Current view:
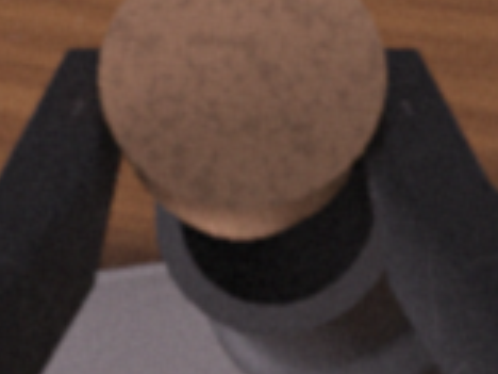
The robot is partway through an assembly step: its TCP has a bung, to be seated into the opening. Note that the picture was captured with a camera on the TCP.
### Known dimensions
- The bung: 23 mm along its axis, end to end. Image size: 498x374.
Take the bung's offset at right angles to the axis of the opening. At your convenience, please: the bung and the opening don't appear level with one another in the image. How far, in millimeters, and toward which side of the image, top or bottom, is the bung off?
Toward the top, 1.6 mm

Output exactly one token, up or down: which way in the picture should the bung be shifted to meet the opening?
down

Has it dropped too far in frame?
No

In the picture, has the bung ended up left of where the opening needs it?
No

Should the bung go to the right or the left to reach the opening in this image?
The left

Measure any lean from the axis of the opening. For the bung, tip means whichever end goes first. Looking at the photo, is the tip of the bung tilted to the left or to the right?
To the left.

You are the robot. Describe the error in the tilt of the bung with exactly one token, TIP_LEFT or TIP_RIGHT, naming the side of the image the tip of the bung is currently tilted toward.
TIP_LEFT

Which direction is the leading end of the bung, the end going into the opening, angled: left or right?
left
